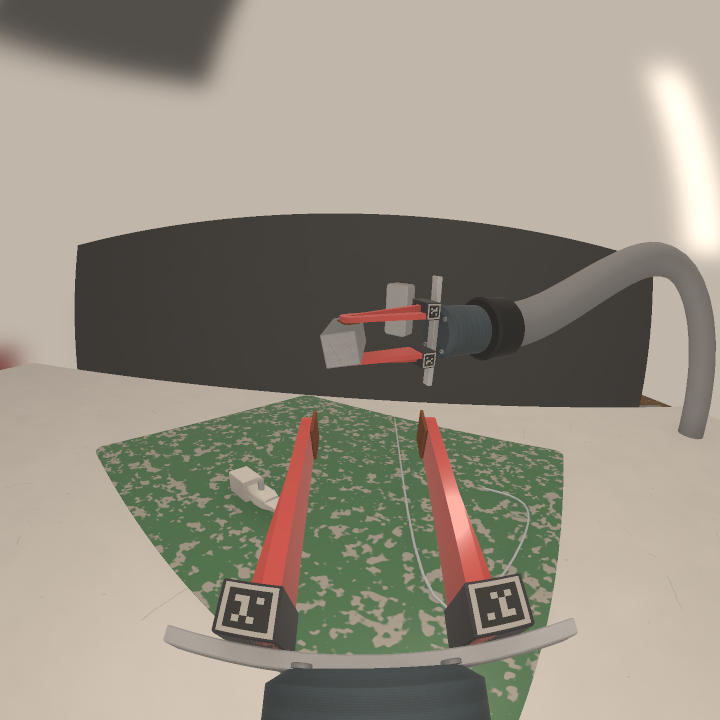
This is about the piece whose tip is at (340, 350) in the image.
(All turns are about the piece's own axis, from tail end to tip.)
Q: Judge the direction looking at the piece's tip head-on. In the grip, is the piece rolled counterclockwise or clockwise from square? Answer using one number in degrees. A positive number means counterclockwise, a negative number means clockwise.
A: 11.1

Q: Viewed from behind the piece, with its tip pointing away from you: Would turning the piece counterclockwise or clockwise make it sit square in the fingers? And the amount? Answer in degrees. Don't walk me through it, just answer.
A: Counterclockwise, 11.1°

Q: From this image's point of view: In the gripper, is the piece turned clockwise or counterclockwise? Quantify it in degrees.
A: Counterclockwise, 11.1°
